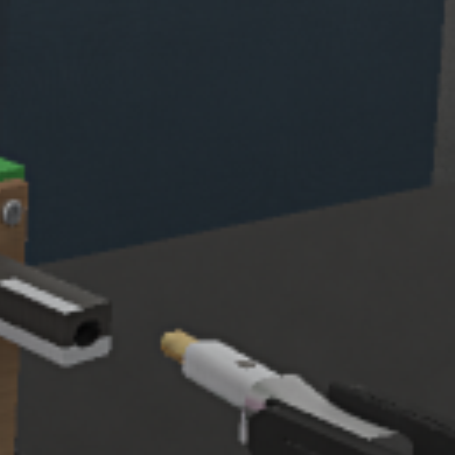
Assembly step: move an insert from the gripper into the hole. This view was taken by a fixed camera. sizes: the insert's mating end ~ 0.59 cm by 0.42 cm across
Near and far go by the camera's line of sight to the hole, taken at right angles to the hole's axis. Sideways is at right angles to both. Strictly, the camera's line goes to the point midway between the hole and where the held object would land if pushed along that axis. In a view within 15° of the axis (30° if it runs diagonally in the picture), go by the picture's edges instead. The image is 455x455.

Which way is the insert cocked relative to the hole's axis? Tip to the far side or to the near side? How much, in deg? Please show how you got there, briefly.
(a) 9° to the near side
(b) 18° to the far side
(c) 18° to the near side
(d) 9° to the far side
If it were straight, the insert would be seen about 50° from end-on
It's seen about 41° from end-on
Its back end leans 50 - 41 = 9° to the near side, so its tip points to the far side
Final answer: d

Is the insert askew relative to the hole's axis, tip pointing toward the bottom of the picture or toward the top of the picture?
up

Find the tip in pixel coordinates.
(172, 342)

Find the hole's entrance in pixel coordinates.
(87, 333)

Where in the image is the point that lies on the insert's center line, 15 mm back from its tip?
(220, 369)

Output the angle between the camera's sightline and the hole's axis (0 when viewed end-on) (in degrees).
48°

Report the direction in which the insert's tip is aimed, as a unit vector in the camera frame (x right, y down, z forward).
[-0.52, -0.10, 0.85]

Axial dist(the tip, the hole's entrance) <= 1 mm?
no

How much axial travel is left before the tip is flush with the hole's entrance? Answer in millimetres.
19.6 mm

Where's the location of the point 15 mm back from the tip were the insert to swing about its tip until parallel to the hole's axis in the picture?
(231, 367)

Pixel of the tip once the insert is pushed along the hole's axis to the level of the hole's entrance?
(101, 310)

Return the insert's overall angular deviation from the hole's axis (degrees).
10°
